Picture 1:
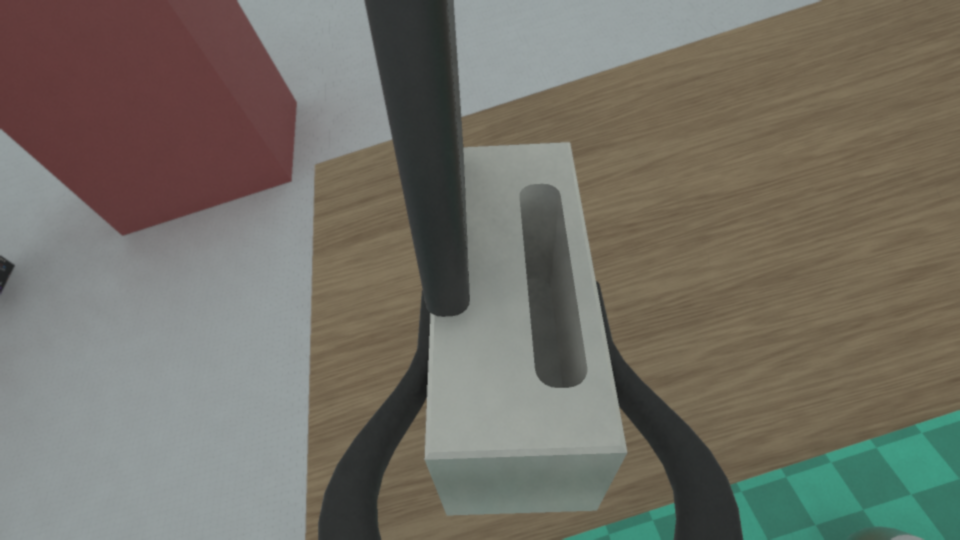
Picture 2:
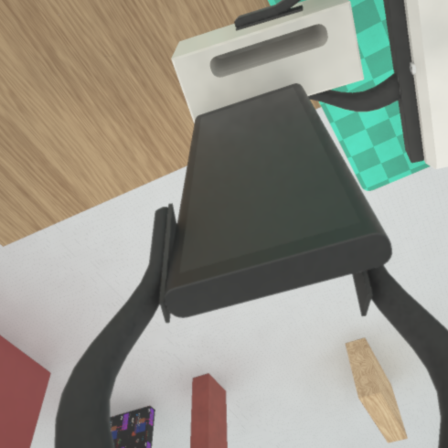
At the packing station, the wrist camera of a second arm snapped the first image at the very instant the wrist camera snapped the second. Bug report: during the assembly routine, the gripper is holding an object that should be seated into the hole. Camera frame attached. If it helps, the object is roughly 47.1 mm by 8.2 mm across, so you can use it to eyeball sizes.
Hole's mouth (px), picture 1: (549, 271)
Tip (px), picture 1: (446, 218)
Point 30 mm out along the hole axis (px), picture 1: (561, 149)
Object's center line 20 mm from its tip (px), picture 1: (437, 142)
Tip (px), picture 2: (248, 108)
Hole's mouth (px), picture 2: (268, 51)
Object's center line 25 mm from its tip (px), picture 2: (251, 127)
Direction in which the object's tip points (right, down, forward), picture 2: [0.01, -0.46, 0.89]
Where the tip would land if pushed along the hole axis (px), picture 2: (248, 107)
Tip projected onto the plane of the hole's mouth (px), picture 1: (447, 223)

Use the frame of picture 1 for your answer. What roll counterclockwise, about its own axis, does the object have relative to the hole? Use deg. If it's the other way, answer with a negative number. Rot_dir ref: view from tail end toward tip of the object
1

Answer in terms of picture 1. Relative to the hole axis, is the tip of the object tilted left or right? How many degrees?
1 deg left

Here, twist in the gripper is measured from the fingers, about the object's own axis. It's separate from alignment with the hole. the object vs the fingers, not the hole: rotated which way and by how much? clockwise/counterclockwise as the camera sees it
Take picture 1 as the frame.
counterclockwise, 15°

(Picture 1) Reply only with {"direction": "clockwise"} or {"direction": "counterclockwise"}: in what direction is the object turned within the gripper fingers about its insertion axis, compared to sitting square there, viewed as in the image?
{"direction": "counterclockwise"}

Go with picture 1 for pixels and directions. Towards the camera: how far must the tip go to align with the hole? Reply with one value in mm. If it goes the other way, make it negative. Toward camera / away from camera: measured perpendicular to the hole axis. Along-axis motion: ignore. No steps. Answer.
13.3

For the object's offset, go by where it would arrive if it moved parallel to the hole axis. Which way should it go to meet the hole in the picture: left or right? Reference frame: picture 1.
Right

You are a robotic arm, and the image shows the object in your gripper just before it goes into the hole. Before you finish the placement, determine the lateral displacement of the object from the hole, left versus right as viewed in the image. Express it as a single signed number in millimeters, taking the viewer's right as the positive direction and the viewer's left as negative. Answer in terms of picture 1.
-19.9 mm

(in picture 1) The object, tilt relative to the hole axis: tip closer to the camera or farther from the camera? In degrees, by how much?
1 deg farther
